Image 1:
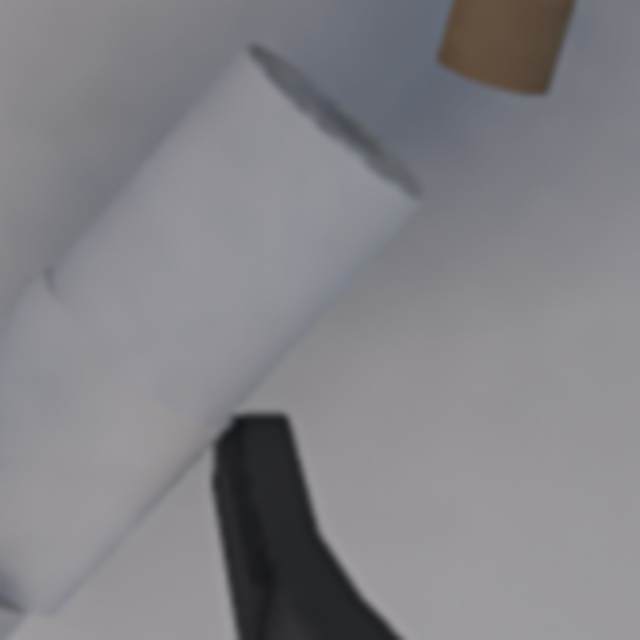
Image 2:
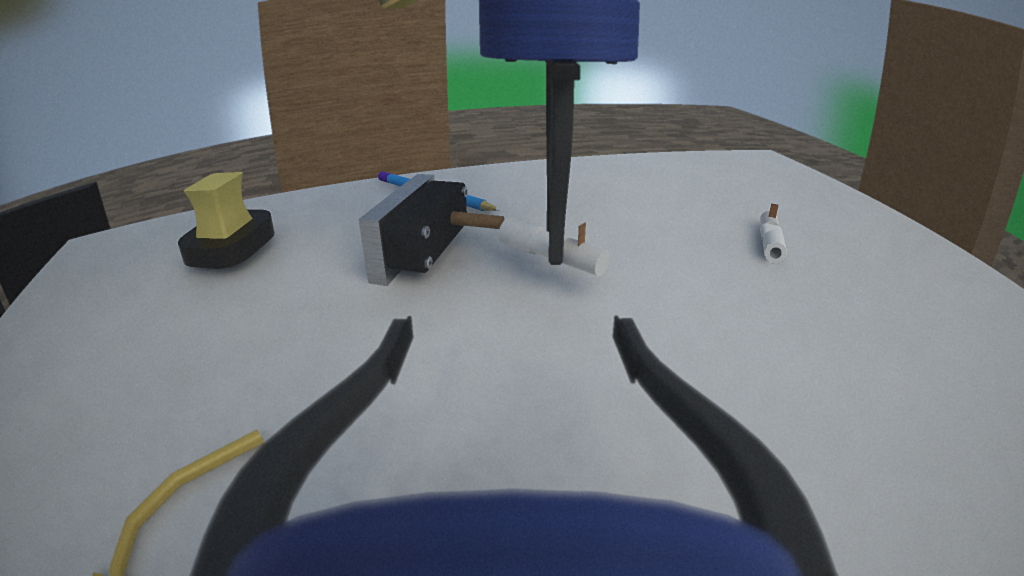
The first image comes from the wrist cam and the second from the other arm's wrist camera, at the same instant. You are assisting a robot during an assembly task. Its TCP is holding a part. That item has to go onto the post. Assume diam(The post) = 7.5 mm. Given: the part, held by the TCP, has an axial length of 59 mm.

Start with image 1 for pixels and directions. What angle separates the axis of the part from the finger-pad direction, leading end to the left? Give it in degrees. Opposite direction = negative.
-39
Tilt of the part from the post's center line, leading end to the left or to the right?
right
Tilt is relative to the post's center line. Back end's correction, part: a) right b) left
a
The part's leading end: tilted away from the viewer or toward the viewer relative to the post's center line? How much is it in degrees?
away, 8°
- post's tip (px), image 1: [492, 74]
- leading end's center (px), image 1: [338, 118]
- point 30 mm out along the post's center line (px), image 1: [362, 489]
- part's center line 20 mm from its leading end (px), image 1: [137, 348]
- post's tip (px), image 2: [502, 222]
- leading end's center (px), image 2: [507, 230]
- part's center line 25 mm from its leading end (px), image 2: [545, 243]
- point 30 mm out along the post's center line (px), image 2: [556, 228]
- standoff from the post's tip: 5.1 mm
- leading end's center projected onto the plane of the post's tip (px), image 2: [498, 229]
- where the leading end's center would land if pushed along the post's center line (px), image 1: [359, 42]
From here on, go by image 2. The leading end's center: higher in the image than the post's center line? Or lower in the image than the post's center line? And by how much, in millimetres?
lower, 3.9 mm
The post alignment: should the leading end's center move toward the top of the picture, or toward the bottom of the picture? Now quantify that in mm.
up, 3.9 mm
